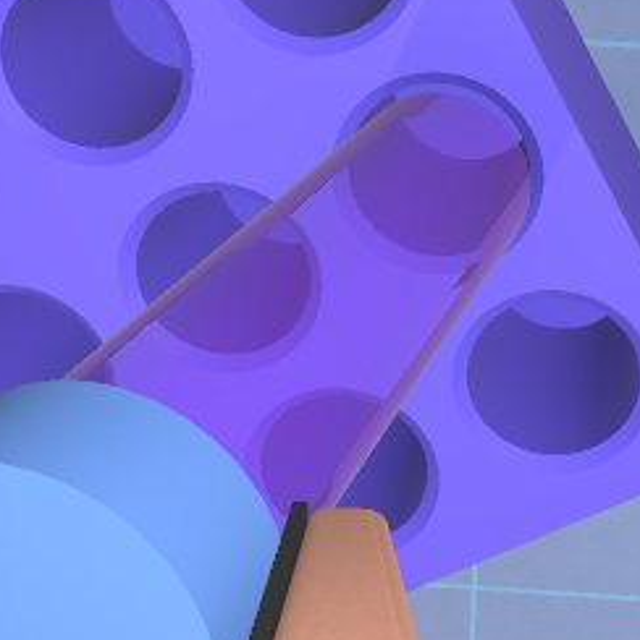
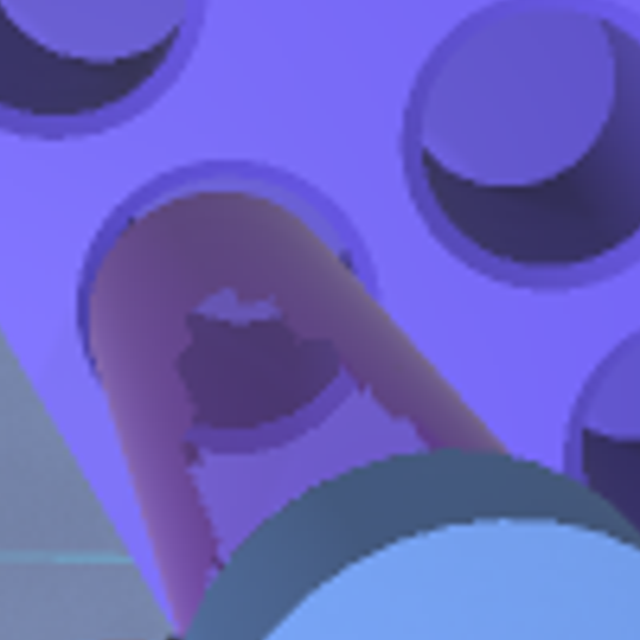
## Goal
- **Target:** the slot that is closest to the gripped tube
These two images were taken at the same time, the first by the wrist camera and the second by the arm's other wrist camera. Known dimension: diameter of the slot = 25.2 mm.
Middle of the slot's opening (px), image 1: [437, 175]
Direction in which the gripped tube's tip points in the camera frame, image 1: [0.22, -0.32, 0.92]
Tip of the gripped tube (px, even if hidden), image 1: [443, 178]
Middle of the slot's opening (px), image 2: [229, 309]
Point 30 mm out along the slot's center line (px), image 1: [408, 254]
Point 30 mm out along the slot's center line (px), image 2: [217, 389]
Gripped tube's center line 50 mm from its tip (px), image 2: [302, 468]
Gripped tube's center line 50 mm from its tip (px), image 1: [314, 323]
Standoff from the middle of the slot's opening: 0.0019 m
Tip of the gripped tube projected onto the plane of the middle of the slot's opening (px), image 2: [218, 311]
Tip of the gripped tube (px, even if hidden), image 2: [217, 315]
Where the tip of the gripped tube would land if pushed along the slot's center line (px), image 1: [444, 174]
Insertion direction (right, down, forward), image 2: [-0.06, -0.20, 0.98]
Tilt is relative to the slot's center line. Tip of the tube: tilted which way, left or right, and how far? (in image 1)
9° to the right
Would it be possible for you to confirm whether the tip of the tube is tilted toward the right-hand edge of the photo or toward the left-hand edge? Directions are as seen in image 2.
It is tilted toward the left-hand edge.
